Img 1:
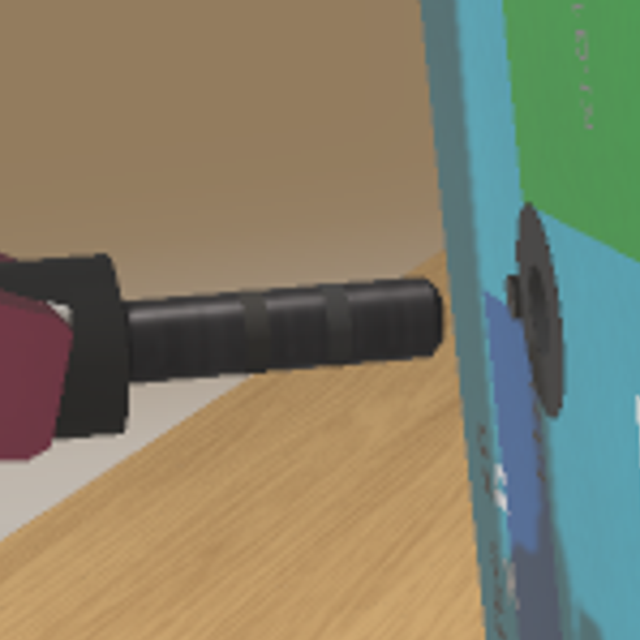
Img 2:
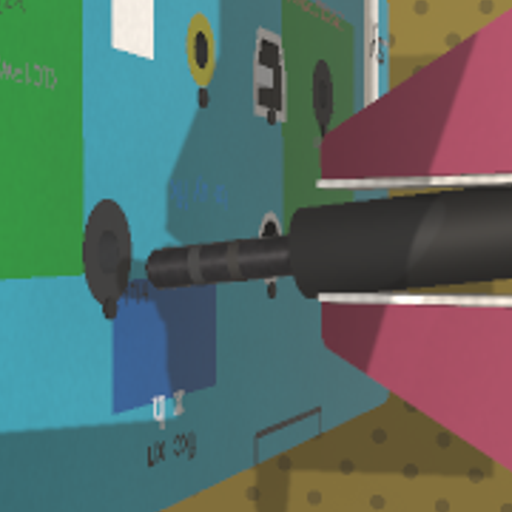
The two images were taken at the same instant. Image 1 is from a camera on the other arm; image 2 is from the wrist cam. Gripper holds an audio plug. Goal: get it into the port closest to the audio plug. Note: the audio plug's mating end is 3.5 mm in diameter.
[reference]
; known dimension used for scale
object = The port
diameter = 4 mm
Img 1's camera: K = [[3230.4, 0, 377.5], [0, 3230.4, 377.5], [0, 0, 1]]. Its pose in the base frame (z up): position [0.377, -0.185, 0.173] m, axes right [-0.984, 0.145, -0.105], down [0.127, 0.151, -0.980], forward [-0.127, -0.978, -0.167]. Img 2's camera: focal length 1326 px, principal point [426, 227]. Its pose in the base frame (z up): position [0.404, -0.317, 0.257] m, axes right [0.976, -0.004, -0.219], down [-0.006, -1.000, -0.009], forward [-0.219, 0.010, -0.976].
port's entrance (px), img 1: [540, 310]
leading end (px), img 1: [437, 316]
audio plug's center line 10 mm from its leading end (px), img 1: [207, 335]
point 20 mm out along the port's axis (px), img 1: [69, 370]
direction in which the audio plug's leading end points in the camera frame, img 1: [0.97, -0.09, 0.23]
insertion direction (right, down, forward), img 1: [0.98, -0.13, 0.13]
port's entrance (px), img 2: [108, 252]
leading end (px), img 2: [152, 269]
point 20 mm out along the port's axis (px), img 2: [331, 251]
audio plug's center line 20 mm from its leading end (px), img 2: [374, 245]
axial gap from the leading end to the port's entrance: 4.2 mm
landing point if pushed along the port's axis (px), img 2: [107, 269]
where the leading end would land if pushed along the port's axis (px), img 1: [533, 304]

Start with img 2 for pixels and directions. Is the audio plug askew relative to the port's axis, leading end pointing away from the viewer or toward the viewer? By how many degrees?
3.3° away

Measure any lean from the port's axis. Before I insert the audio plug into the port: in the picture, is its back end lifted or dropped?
Lifted

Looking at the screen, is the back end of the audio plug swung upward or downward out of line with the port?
upward
